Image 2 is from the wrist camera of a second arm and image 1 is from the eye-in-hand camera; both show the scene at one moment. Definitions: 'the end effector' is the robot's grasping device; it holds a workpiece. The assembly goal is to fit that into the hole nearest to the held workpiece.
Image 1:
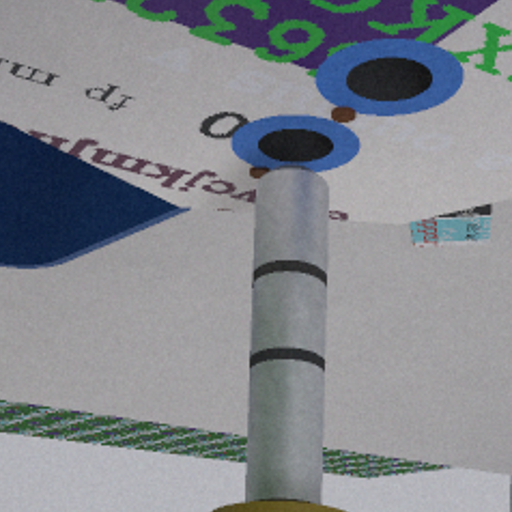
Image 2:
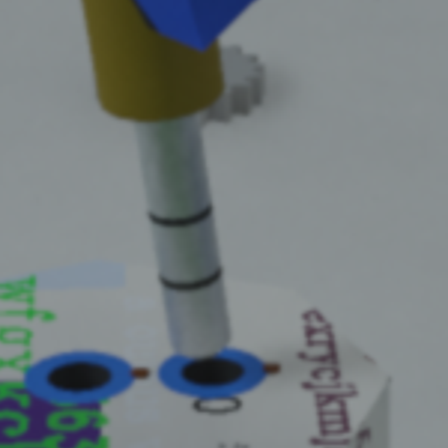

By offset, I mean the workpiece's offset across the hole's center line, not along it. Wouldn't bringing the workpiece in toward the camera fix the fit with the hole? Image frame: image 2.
No
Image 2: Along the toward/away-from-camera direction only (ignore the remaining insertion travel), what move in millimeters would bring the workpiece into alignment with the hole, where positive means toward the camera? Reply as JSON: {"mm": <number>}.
{"mm": -1}
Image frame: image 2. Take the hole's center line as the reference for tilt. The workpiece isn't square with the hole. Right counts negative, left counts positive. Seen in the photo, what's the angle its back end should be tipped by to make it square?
-6°
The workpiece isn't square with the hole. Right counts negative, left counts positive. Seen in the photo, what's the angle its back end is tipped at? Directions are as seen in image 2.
6°
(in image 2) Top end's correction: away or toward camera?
away
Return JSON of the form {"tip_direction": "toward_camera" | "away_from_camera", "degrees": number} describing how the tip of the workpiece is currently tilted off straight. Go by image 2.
{"tip_direction": "away_from_camera", "degrees": 6}
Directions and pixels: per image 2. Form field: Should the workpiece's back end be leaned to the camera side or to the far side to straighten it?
The back end should be leaned 6° to the far side.
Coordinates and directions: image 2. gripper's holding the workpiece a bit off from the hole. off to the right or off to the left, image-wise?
to the left
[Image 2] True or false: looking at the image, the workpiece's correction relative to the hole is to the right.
True
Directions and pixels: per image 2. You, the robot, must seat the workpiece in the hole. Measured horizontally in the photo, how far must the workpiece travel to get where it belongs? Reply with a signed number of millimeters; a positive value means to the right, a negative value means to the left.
+1 mm
